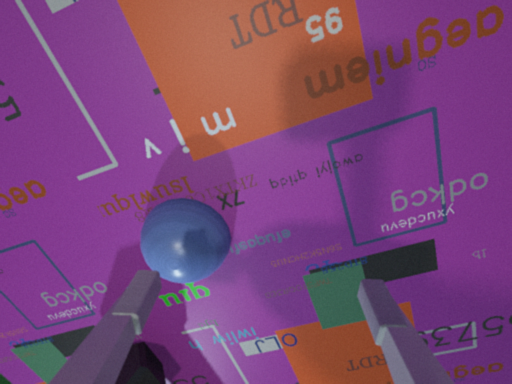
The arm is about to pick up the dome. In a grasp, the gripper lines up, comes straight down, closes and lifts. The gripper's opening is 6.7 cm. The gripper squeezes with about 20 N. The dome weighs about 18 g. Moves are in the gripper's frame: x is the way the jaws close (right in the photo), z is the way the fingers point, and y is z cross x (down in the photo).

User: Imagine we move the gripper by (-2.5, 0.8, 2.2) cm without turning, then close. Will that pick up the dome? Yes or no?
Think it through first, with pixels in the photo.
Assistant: Open fingertips: (122, 254) and (279, 261)
Their height above the table: 3.4 cm
Way in: clear.
Between the pads: nothing. They close 1.2 cm short of it.
Answer: No

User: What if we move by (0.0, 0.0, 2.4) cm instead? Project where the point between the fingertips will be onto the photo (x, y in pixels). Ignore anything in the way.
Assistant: (260, 242)
